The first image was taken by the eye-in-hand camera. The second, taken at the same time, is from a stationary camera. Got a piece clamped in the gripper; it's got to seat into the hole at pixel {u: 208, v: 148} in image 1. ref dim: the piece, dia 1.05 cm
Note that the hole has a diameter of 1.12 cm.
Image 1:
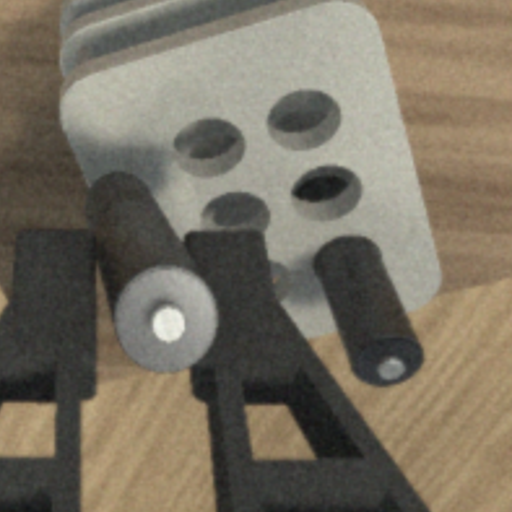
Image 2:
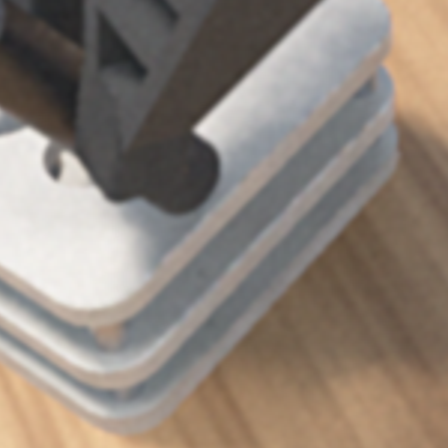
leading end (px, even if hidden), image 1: (118, 206)
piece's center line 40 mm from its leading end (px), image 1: (160, 304)
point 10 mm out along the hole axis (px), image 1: (220, 194)
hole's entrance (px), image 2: (85, 154)
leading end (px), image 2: (187, 177)
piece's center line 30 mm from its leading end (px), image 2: (41, 79)
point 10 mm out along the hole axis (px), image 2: (73, 103)
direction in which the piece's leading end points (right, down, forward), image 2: [0.42, 0.44, 0.79]
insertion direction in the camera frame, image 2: [0.01, 0.70, 0.72]
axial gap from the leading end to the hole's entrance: 3.7 mm
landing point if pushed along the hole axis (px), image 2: (190, 195)
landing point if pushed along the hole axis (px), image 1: (117, 189)
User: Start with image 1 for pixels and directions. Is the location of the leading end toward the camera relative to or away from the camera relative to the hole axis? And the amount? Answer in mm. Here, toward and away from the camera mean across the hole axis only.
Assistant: away, 5.3 mm
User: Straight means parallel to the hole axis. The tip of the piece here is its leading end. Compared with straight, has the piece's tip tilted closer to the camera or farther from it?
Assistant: Farther from the camera.
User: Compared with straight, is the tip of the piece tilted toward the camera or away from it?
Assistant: The tip is tilted 28° away from the camera.
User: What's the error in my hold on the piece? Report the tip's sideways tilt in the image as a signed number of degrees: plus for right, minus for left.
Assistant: -7°
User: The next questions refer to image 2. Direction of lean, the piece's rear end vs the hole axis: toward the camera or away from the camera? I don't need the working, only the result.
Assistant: toward
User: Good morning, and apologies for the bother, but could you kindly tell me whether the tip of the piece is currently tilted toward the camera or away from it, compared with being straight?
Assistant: Away
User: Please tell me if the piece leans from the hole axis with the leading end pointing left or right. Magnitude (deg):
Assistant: right, 28°
